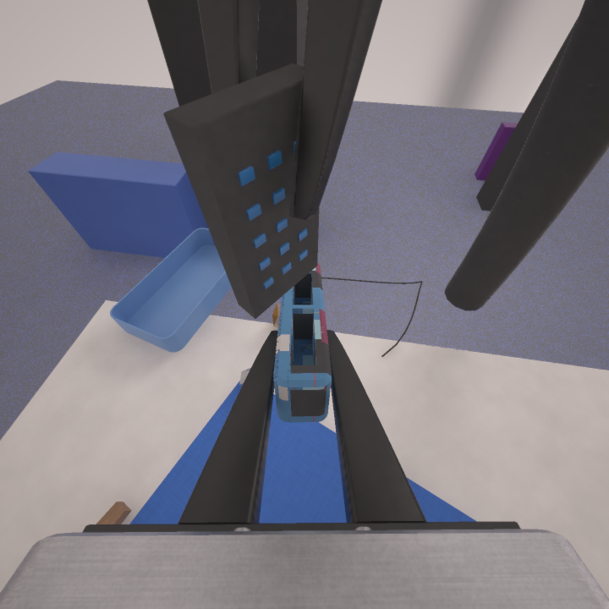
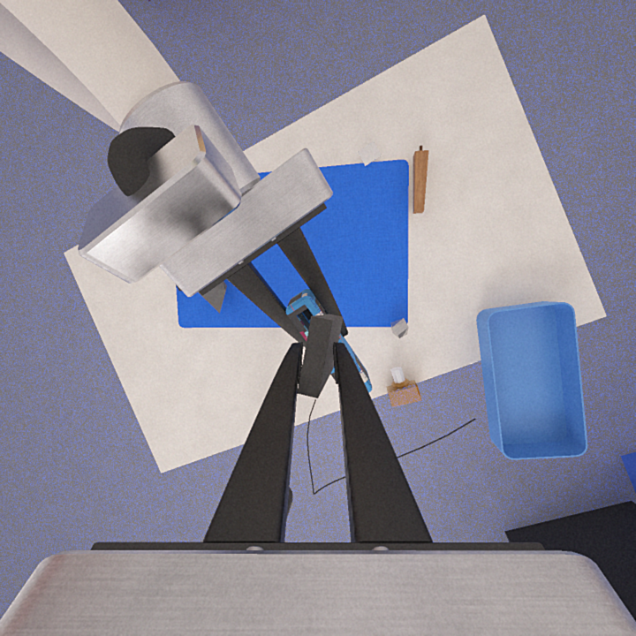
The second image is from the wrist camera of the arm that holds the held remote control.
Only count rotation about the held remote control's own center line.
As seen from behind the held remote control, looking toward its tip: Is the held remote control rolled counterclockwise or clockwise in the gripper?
Clockwise
